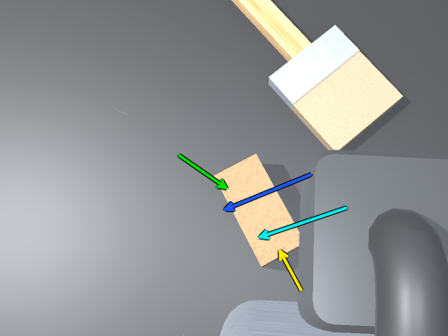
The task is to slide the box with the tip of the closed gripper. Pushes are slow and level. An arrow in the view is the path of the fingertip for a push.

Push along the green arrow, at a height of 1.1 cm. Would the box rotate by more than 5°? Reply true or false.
false
